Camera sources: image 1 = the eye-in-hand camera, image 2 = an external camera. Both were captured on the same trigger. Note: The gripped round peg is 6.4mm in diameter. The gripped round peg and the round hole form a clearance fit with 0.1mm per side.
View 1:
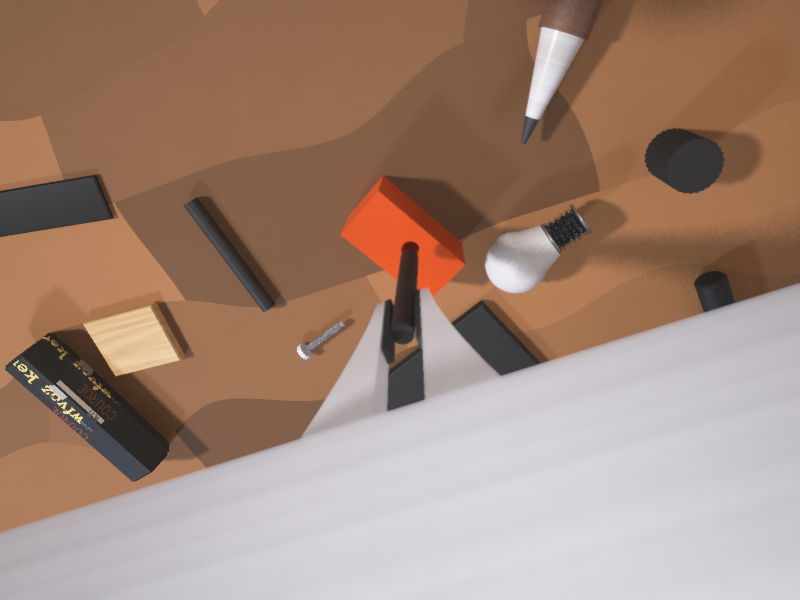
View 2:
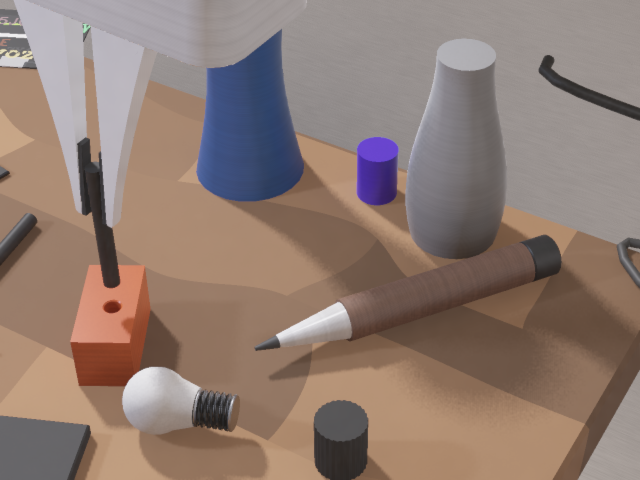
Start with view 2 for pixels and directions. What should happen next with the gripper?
Shift the gripped round peg 1.2 mm left and 0.7 mm toward the camera. Then guide it straight in.
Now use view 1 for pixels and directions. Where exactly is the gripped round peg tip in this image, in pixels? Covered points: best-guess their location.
(409, 258)
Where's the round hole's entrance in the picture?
(410, 250)
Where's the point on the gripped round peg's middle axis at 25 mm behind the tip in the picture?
(406, 287)
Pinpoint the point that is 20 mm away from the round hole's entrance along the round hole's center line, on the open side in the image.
(408, 271)
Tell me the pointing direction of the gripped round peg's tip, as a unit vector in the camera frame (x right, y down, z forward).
[0.04, -0.44, 0.90]
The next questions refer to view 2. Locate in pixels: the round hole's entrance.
(112, 306)
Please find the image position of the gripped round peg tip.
(111, 282)
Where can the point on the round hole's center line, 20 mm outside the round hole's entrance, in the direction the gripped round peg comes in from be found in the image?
(106, 267)
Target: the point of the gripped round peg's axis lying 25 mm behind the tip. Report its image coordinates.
(103, 231)
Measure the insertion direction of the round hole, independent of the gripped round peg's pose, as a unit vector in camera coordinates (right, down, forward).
[0.01, 0.76, 0.65]
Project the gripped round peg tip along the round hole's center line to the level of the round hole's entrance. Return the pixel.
(115, 304)
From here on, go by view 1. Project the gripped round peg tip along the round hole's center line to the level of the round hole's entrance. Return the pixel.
(410, 246)
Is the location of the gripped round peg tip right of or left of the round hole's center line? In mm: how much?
Left, 0.2 mm
